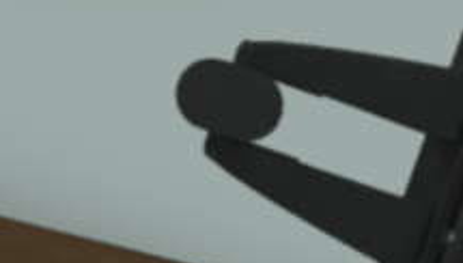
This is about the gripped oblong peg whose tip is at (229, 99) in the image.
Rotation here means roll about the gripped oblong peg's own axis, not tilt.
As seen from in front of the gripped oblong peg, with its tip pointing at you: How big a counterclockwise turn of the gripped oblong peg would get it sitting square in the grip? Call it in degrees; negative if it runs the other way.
-3
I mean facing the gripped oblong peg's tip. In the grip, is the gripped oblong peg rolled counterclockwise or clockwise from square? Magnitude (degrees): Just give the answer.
counterclockwise, 3°
